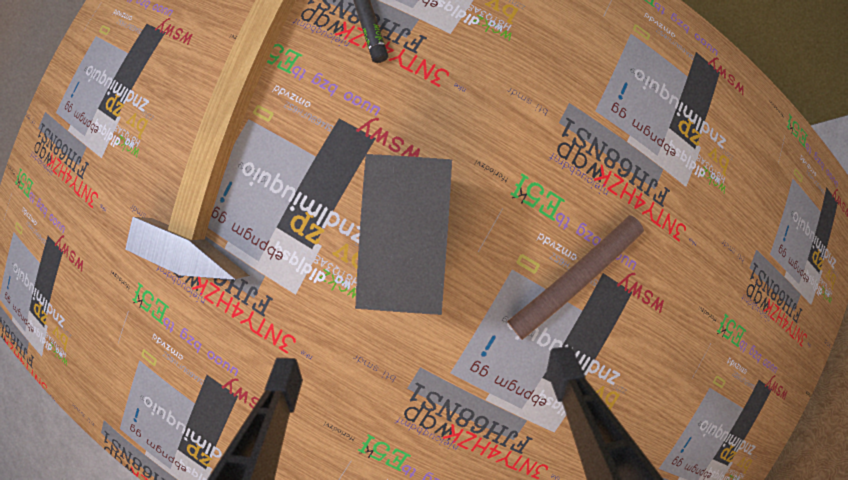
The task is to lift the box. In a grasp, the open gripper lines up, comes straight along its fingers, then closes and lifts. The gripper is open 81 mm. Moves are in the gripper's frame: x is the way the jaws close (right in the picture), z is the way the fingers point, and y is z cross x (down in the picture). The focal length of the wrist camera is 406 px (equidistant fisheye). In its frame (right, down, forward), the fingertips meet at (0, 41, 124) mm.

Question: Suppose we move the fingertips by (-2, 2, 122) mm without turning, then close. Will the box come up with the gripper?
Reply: Yes.

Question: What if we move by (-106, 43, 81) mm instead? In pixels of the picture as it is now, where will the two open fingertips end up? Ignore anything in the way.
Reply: (183, 322) and (305, 324)

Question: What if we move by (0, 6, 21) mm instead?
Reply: (315, 343) and (531, 334)

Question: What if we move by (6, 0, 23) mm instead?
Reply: (328, 327) and (545, 317)

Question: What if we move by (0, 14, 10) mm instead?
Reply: (313, 379) and (535, 370)
